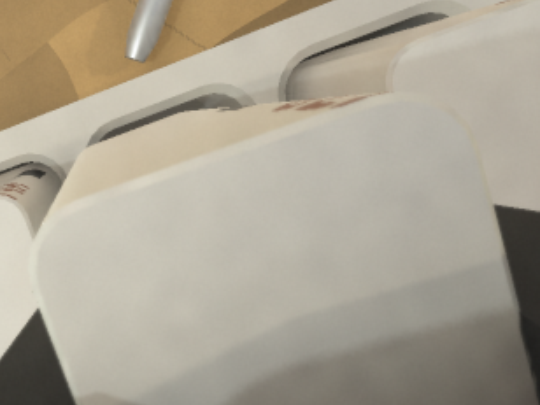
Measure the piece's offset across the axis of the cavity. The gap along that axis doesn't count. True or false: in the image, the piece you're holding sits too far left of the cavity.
True
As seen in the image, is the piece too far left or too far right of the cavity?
Too far left
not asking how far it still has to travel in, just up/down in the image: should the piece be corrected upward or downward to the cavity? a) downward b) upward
b
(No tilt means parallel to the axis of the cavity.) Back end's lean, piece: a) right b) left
a
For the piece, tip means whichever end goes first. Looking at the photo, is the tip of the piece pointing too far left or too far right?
It's pointing too far left.
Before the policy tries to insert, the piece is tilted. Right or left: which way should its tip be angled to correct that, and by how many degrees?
Right, 2 degrees
